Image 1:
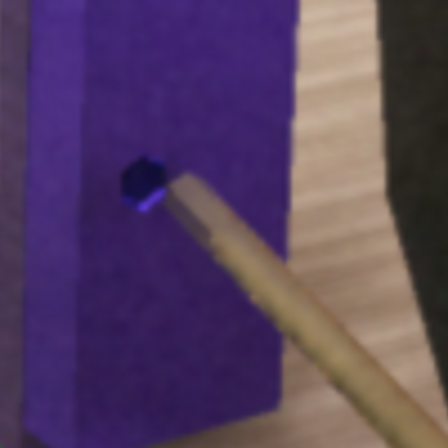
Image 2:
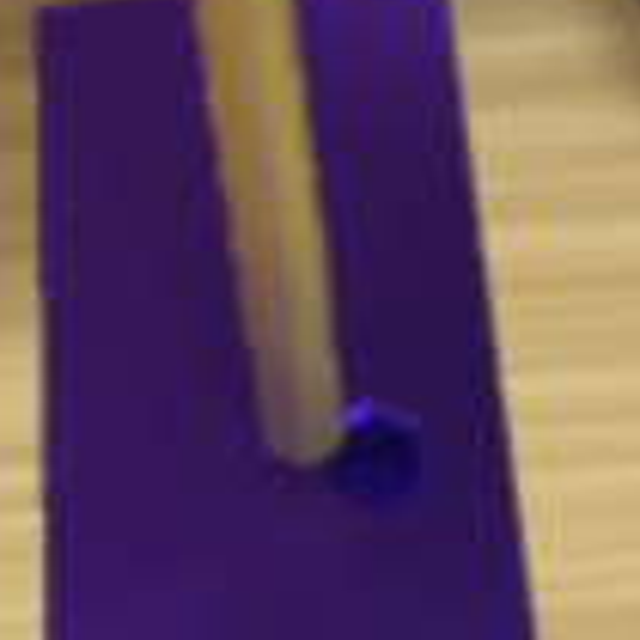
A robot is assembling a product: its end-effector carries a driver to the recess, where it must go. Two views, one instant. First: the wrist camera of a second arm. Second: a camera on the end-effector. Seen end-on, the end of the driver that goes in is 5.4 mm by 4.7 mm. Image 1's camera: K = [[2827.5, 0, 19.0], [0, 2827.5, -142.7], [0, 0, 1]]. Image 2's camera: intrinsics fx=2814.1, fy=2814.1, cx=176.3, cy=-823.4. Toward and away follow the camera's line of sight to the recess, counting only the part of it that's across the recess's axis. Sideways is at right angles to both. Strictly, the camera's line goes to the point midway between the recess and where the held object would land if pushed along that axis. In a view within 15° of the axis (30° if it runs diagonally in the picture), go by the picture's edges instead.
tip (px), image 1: (181, 190)
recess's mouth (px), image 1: (143, 182)
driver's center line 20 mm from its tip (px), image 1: (278, 292)
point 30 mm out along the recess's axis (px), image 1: (295, 278)
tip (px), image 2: (304, 432)
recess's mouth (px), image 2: (374, 456)
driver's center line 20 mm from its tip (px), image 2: (272, 206)
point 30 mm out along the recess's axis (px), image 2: (350, 225)
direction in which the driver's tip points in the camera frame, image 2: [0.12, 0.88, 0.46]
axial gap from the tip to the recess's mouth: 0.2 cm
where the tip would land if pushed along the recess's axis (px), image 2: (306, 443)
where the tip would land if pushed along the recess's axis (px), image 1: (173, 185)
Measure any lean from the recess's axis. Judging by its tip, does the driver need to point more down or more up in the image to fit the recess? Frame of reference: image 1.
down
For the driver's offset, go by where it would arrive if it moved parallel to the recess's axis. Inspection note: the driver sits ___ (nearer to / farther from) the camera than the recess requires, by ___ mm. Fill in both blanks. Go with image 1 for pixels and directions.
Farther from, 4 mm
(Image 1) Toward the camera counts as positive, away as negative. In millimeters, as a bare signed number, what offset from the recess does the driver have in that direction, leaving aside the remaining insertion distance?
-4
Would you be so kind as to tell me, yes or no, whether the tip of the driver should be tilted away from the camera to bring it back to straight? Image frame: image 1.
Yes
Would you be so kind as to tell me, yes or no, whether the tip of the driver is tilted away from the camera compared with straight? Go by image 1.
No
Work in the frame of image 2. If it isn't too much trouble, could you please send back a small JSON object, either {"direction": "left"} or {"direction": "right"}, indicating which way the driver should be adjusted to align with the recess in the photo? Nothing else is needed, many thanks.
{"direction": "right"}
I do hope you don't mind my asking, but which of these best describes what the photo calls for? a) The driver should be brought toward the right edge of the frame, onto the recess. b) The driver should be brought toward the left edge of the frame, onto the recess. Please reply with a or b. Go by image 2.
a
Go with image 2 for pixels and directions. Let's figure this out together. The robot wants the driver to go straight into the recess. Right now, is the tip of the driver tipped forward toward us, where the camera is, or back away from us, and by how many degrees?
Forward toward us, 15 degrees.
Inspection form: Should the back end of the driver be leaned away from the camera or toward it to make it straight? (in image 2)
The back end should be leaned 15° toward the camera.
